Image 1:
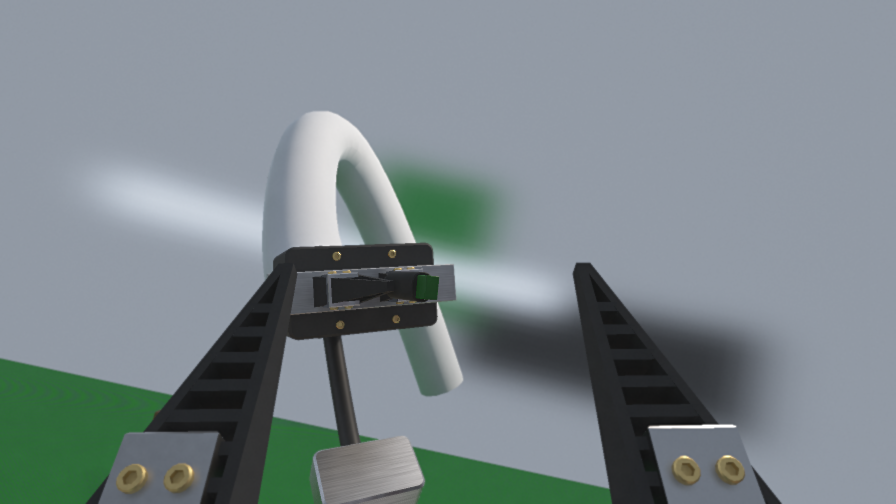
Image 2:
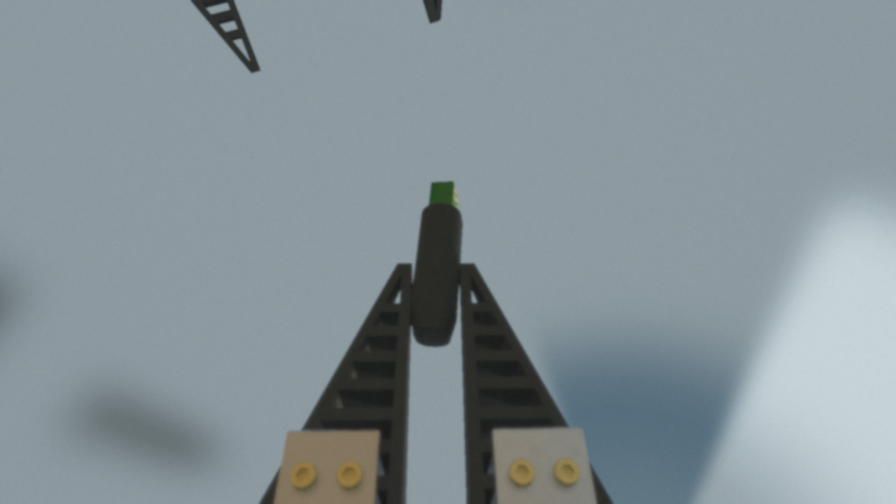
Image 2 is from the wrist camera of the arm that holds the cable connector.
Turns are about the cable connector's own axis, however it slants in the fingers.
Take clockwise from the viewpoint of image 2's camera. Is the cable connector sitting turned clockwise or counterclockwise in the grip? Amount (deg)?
8.7° counterclockwise
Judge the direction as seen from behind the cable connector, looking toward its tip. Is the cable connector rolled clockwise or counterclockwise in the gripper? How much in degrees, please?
8.7° counterclockwise
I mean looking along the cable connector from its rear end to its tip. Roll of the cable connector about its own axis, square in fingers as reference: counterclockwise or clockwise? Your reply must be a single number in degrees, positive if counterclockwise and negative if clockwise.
8.7
